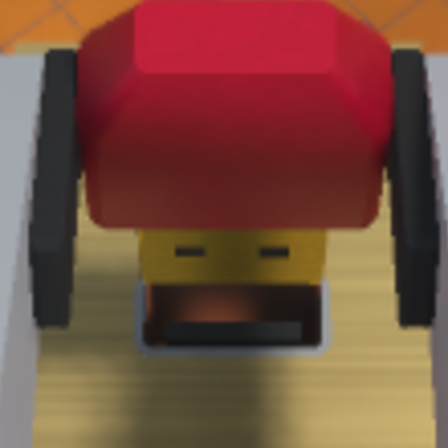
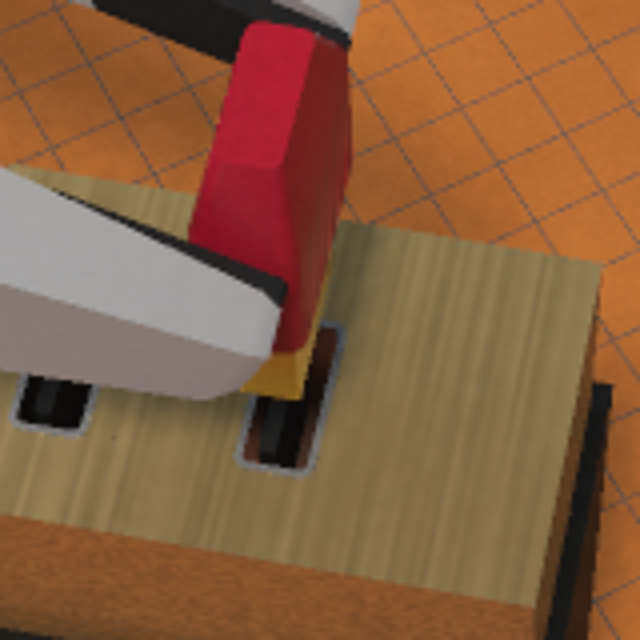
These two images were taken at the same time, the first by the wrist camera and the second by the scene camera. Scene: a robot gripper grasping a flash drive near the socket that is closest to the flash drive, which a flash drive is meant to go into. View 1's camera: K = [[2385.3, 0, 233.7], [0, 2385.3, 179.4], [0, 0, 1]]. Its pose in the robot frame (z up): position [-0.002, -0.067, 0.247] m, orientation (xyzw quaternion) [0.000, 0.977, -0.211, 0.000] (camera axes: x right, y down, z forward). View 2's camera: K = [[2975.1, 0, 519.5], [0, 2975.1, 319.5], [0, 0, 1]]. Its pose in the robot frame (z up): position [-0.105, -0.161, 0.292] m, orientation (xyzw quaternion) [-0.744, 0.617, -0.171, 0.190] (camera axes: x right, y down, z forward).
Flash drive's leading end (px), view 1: (232, 253)
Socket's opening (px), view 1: (232, 314)
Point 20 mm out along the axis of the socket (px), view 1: (232, 198)
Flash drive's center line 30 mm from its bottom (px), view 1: (235, 42)
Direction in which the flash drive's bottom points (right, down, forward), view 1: [-0.01, 0.41, 0.91]
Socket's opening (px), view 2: (291, 394)
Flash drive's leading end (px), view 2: (287, 326)
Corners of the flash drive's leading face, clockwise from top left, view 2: (275, 252), (335, 262), (300, 403), (239, 392)
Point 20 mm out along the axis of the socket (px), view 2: (277, 260)
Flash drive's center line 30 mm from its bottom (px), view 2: (264, 100)
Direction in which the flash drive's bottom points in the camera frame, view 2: [-0.02, 0.49, 0.87]
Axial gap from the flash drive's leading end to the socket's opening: 10.5 mm
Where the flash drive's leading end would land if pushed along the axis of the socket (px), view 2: (294, 394)
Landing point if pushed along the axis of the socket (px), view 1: (232, 311)

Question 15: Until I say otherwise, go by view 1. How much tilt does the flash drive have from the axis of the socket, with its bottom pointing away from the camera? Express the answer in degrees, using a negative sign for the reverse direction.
0
